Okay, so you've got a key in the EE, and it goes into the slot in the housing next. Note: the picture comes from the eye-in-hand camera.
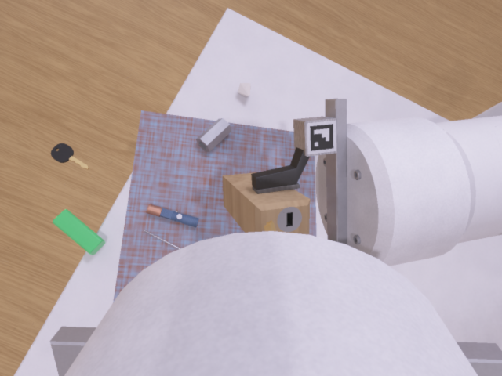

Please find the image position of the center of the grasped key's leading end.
[270, 223]

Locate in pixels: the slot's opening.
[289, 219]

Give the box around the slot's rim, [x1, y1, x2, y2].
[286, 212, 292, 226]

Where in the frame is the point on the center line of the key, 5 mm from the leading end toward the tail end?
[270, 228]

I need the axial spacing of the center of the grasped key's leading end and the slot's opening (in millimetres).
3 mm

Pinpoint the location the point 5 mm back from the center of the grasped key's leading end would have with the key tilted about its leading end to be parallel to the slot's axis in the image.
[274, 227]

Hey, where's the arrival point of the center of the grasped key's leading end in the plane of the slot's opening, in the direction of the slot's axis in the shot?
[268, 221]

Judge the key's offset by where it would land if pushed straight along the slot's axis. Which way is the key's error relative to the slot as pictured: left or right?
Left

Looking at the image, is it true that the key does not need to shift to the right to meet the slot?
No

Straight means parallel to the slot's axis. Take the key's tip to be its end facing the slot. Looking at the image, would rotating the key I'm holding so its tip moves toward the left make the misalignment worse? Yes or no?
No

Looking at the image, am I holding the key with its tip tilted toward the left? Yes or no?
No

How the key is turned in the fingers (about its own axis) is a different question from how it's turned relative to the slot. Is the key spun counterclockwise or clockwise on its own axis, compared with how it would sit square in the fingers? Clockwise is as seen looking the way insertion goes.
Counterclockwise

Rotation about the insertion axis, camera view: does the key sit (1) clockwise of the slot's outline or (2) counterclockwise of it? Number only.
2

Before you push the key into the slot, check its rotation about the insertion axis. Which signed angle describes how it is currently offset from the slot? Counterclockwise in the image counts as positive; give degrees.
+28°

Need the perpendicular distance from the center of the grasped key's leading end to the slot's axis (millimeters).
11 mm
